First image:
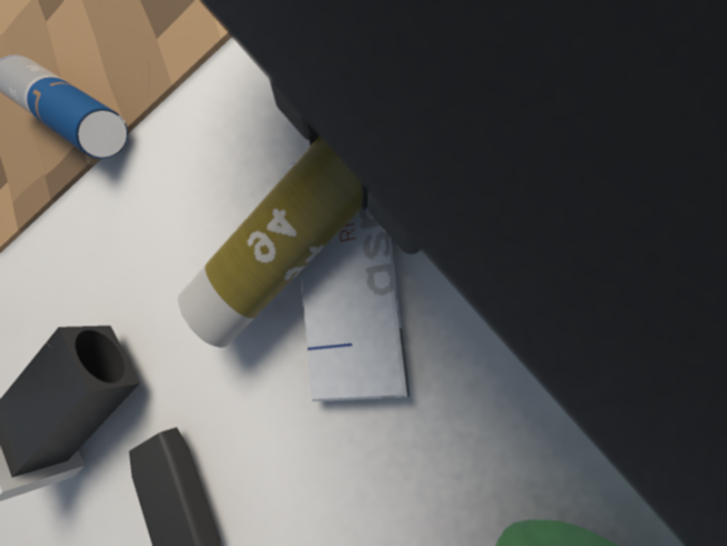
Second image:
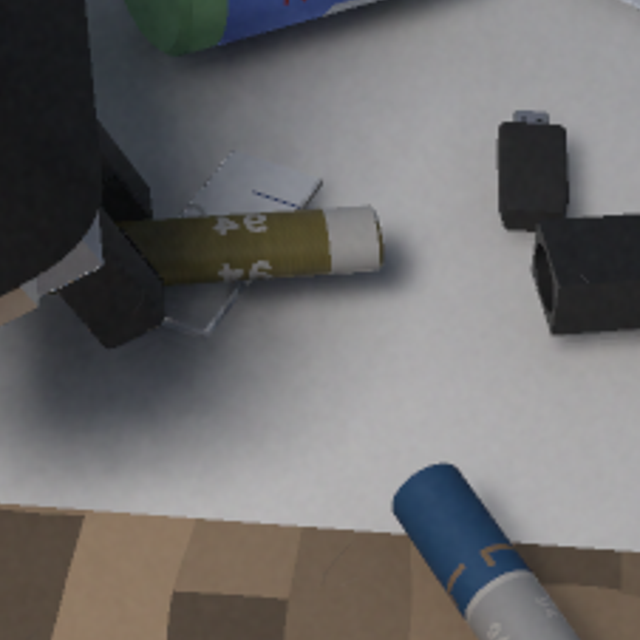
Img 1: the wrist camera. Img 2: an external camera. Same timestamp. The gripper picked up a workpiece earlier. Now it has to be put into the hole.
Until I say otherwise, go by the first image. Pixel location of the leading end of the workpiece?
(201, 321)

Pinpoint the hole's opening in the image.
(100, 355)

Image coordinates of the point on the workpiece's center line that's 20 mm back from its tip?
(258, 260)

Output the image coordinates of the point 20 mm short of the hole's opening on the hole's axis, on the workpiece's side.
(145, 304)

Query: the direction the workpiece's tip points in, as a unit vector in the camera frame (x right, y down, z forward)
[-0.70, 0.67, 0.26]

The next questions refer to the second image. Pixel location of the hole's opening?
(544, 277)

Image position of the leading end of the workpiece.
(378, 237)

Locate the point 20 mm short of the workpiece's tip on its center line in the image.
(279, 244)

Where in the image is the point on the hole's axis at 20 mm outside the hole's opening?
(447, 285)

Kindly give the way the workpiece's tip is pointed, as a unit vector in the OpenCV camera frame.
[0.98, -0.08, 0.20]

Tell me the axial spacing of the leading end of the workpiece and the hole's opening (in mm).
32

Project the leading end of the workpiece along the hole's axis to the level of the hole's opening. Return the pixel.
(529, 227)

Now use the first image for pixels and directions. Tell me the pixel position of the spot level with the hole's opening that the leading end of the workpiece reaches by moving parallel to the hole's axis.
(122, 405)

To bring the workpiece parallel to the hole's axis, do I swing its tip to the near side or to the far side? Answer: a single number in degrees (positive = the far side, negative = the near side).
0

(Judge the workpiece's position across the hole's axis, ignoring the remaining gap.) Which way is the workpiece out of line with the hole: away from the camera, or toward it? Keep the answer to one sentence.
It is out of line toward the camera.

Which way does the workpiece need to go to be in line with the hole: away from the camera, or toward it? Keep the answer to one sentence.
It needs to go away from the camera.

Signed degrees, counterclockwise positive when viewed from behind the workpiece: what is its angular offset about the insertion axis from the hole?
+4

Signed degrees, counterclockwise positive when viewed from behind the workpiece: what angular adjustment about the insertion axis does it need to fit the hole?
-4

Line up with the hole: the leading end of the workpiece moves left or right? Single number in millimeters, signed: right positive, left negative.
-12

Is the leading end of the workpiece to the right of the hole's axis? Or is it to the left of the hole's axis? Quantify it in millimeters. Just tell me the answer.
12 mm right

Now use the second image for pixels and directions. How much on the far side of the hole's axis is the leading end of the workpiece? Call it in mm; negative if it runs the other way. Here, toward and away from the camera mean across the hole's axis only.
11

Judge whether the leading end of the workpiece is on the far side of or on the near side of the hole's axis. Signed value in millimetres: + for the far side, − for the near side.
11
